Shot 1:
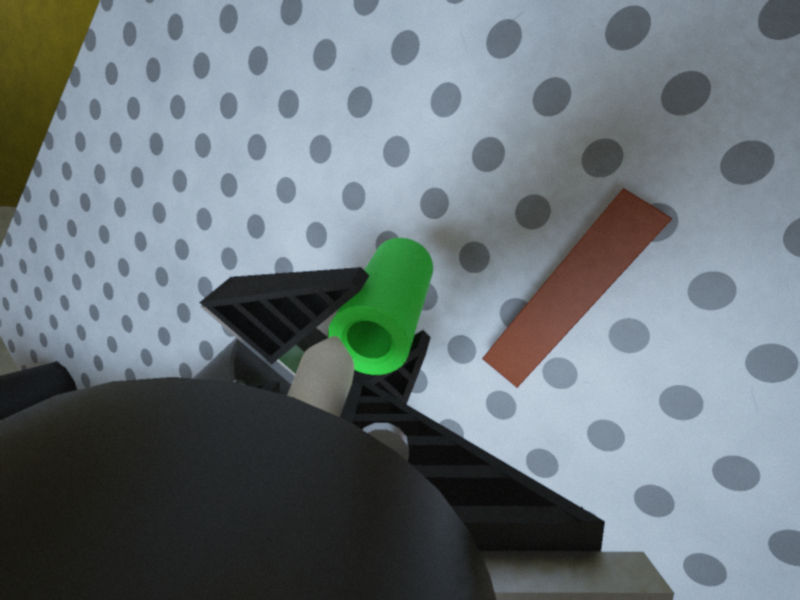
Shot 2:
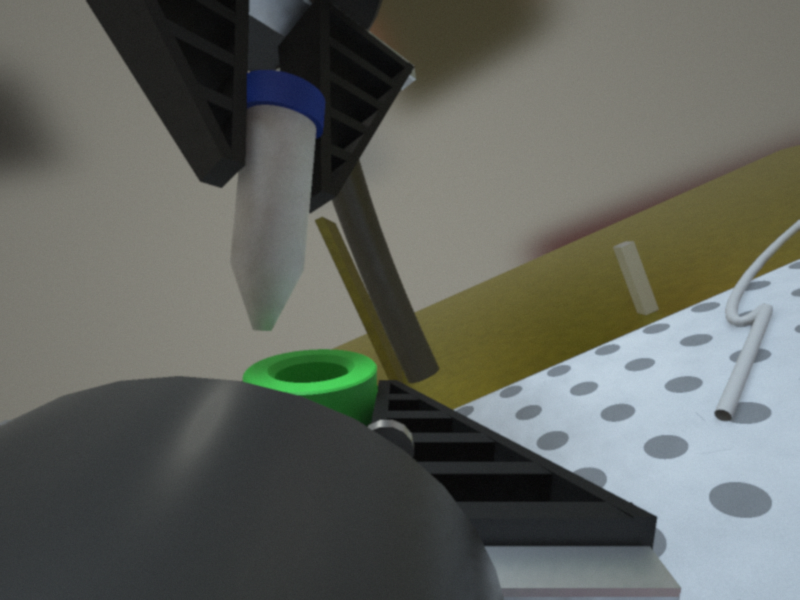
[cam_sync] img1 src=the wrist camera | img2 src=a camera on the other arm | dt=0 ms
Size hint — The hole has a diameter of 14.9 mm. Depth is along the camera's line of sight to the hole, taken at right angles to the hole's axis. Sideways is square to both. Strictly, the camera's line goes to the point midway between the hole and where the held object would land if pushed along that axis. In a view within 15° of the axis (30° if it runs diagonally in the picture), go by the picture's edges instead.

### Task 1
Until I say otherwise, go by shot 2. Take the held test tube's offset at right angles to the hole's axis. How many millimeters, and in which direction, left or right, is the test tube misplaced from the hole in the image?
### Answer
9.4 mm, left
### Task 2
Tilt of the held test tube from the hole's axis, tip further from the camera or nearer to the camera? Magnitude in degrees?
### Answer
11° nearer
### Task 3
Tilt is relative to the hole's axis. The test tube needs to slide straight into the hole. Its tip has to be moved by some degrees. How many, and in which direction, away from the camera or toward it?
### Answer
11 degrees, away from the camera.
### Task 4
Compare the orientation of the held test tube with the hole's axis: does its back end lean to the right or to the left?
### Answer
right
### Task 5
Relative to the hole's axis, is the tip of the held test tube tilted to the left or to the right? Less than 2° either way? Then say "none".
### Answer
left
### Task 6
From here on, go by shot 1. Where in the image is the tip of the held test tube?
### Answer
(334, 341)
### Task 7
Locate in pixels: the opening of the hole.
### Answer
(367, 342)
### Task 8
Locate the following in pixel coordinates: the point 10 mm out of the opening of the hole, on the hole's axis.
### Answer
(358, 362)
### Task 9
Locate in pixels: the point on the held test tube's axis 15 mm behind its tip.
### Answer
(326, 370)
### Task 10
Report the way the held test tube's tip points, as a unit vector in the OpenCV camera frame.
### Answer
[0.00, -0.42, 0.91]
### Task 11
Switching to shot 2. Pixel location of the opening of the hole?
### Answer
(312, 367)
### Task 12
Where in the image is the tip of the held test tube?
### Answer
(262, 330)
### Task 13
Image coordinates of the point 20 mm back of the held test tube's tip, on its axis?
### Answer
(271, 231)
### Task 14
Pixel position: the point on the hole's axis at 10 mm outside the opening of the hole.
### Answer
(310, 320)
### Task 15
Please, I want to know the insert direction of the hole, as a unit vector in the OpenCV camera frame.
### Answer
[0.00, 0.99, 0.17]
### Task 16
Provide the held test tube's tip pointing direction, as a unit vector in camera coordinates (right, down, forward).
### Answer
[-0.07, 1.00, -0.06]
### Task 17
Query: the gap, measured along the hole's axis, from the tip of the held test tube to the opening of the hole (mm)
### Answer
8.2
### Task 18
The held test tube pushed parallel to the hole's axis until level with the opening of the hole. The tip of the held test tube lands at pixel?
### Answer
(264, 369)
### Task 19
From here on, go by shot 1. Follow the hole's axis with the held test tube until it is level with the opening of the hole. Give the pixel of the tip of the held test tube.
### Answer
(343, 325)
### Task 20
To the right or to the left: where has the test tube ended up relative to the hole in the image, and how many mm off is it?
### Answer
To the left, 9.3 mm
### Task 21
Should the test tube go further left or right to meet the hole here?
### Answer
right
